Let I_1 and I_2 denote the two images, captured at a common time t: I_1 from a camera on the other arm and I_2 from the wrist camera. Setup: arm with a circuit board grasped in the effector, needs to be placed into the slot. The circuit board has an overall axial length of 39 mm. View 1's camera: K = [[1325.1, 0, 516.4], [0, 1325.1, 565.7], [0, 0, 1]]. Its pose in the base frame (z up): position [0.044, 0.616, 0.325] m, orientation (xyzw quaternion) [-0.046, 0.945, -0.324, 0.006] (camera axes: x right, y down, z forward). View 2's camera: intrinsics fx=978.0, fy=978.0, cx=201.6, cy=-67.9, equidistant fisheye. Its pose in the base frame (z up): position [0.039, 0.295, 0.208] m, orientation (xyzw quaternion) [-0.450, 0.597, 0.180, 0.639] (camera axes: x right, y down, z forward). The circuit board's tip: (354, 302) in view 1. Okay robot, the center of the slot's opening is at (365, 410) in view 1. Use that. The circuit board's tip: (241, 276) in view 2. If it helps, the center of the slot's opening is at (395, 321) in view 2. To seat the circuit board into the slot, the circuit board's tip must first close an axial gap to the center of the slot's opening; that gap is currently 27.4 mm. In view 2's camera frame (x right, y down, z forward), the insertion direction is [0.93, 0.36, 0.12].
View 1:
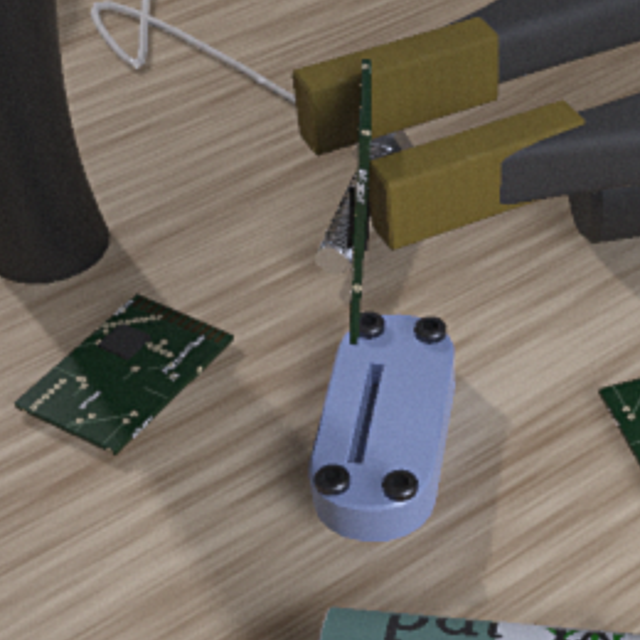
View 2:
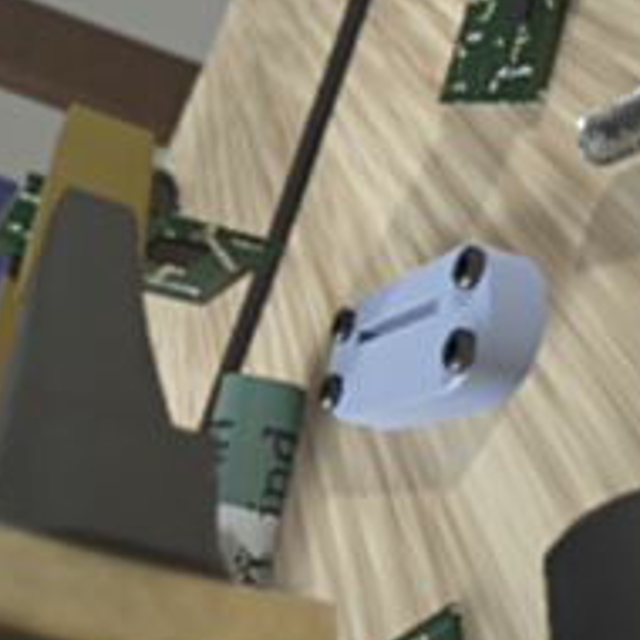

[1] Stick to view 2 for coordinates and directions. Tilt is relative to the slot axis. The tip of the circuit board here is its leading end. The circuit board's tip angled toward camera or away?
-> away

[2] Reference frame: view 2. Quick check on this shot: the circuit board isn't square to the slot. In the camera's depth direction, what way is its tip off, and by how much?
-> Away from the camera, 9°

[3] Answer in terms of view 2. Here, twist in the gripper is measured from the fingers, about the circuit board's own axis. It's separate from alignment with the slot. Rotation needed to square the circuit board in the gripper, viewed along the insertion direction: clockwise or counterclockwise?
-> Counterclockwise

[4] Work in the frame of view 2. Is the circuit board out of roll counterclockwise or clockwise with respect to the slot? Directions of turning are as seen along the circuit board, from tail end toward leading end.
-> counterclockwise

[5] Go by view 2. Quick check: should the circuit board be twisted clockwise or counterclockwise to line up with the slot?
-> clockwise
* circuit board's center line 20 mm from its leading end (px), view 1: (360, 202)
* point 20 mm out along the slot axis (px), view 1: (357, 333)
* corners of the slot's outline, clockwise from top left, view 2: (359, 329), (438, 295), (436, 312), (357, 344)
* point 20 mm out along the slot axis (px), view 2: (284, 290)
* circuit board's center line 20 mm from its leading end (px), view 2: (122, 246)
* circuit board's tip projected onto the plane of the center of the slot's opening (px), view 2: (395, 321)
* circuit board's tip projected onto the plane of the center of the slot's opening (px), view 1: (365, 410)
